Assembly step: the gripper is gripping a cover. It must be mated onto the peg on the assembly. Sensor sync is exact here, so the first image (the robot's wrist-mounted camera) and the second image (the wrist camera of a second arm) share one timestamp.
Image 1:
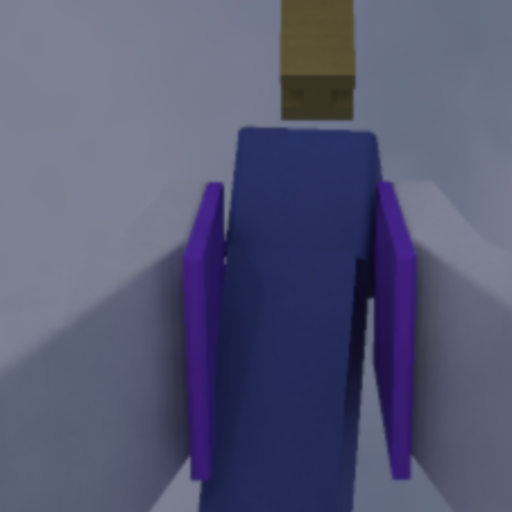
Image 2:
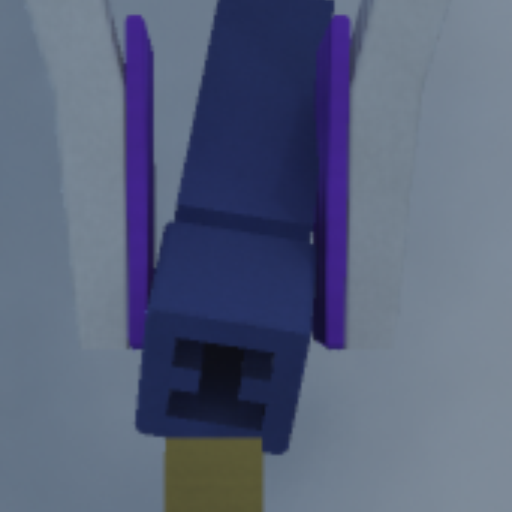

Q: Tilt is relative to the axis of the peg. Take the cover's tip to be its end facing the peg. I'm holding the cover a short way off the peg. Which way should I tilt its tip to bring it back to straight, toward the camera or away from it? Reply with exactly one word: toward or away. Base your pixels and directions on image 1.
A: away

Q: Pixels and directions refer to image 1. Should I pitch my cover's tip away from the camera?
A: Yes.

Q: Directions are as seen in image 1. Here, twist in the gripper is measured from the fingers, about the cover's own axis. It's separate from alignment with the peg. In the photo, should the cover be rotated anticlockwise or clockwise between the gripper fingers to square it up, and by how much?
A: It should be rotated 7° clockwise between the fingers.

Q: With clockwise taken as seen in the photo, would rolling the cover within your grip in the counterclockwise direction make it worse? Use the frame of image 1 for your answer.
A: Yes

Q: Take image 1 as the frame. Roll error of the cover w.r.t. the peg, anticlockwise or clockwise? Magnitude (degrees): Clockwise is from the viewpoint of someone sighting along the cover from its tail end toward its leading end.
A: anticlockwise, 6 degrees

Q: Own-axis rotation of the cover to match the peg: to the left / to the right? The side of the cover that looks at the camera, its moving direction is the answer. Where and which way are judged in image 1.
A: right

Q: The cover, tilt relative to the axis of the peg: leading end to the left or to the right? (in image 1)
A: right

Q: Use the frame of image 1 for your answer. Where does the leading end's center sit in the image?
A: (313, 155)

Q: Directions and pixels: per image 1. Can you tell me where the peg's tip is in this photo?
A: (317, 98)

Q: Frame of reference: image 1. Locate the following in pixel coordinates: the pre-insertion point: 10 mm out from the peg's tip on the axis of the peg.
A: (318, 168)

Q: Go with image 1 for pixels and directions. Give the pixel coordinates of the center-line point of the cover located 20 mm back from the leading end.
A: (298, 322)

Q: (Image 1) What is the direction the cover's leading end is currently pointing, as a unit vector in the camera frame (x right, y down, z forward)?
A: [0.09, -0.95, 0.29]

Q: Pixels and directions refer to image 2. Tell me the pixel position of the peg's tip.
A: (213, 468)

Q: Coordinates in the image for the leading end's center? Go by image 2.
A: (219, 385)

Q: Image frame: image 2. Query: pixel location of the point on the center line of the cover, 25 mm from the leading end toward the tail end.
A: (240, 240)

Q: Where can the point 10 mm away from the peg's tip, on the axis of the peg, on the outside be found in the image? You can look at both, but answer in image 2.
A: (213, 385)

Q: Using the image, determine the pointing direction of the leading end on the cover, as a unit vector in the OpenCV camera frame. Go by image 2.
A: [-0.09, 0.74, -0.67]

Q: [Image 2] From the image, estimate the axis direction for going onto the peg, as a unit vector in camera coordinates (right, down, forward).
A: [0.00, 0.86, -0.51]

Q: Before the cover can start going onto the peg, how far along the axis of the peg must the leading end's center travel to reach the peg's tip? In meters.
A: 0.0090 m

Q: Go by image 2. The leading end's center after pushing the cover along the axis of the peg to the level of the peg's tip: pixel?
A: (219, 460)

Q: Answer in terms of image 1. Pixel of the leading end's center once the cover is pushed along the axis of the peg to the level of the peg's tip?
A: (313, 92)
